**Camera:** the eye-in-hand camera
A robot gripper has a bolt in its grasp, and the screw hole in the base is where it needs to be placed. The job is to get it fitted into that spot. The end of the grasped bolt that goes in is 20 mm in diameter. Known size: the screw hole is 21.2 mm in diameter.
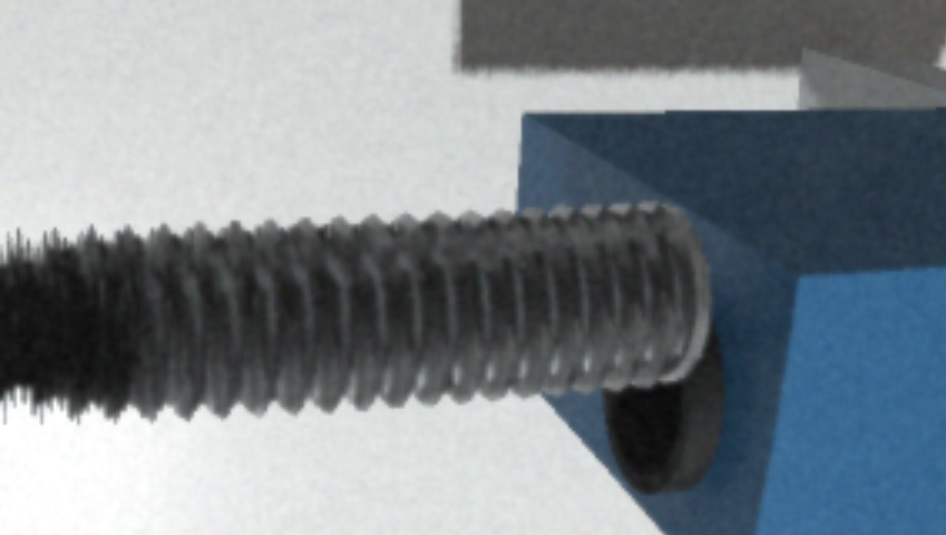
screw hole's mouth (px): (643, 387)
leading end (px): (669, 292)
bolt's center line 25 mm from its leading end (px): (458, 307)
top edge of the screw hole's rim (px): (640, 298)
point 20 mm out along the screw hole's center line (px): (488, 397)
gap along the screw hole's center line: 4 mm
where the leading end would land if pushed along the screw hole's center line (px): (700, 290)
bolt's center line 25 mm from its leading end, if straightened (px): (454, 302)
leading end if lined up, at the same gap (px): (615, 389)
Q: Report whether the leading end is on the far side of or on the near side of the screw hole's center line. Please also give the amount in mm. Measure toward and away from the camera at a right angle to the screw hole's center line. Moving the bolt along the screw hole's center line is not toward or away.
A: near side, 16 mm
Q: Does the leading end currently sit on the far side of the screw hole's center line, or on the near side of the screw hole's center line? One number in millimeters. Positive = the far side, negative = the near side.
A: -16
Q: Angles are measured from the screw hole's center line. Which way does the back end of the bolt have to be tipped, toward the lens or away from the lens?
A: Away from the lens
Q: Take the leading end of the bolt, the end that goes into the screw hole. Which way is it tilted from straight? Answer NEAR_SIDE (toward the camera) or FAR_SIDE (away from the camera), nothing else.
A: FAR_SIDE
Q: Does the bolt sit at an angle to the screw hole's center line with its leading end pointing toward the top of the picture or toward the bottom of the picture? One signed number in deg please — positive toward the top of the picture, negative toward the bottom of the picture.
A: 1
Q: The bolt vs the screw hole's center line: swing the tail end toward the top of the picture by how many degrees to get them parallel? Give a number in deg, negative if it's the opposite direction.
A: 1
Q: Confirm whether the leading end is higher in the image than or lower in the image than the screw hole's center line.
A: higher
